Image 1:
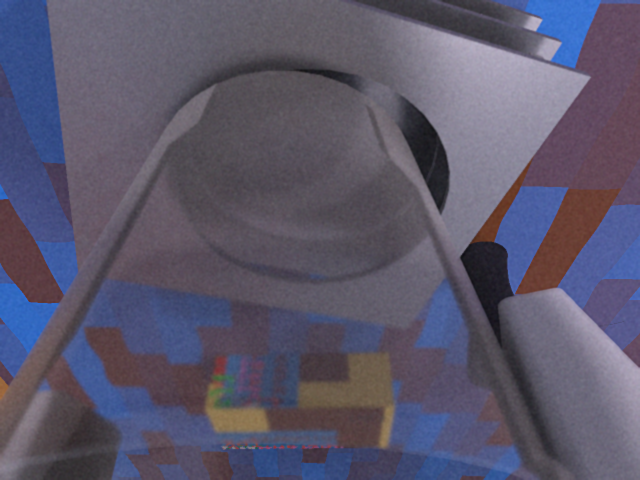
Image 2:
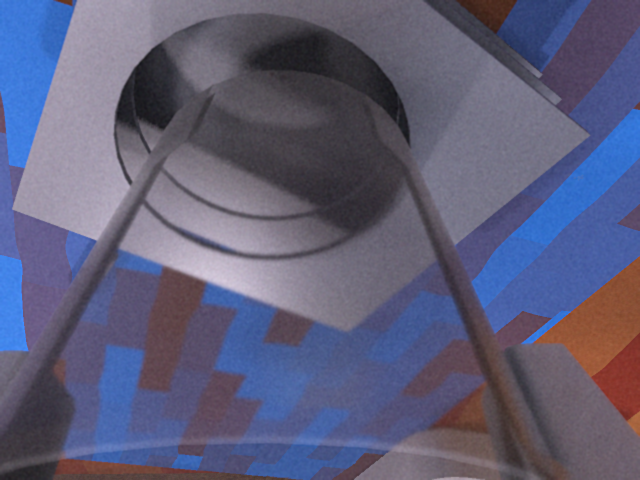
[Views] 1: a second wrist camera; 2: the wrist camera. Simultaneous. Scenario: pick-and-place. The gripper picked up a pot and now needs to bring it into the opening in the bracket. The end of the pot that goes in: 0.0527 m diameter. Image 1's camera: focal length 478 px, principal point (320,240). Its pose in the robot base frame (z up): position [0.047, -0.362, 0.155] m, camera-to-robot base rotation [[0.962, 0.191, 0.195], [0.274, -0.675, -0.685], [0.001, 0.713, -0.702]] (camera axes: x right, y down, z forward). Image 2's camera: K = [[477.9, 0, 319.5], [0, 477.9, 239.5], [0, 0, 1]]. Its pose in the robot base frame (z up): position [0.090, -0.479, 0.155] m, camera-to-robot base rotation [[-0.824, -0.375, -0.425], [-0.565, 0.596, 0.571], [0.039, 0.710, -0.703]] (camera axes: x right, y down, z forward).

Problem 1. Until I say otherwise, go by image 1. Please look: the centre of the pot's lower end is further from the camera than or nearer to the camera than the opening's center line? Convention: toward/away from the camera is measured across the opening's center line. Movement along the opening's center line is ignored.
Nearer

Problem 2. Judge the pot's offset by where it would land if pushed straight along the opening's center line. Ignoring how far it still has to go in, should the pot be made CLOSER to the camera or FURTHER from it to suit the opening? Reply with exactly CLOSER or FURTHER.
FURTHER

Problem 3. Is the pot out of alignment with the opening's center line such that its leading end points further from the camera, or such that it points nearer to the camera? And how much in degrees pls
0°

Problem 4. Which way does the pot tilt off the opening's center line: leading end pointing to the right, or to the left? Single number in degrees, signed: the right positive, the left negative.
-1
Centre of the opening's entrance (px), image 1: (312,197)
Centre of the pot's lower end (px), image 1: (286,191)
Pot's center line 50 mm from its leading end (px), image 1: (275,431)
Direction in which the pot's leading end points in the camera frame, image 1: [-0.02, -0.71, 0.70]
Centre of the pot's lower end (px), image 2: (286,191)
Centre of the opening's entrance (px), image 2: (266,163)
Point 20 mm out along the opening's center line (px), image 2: (261,231)
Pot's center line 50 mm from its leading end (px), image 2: (275,430)
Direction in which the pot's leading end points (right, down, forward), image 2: [-0.02, -0.71, 0.70]
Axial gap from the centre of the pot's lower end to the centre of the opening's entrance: 2.7 mm
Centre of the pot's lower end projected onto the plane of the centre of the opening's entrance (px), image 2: (286,183)
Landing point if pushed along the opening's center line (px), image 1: (286,183)

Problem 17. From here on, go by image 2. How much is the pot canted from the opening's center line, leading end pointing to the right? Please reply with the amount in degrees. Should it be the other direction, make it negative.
1

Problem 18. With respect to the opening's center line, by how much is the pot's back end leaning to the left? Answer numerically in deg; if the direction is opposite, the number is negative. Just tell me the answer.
1
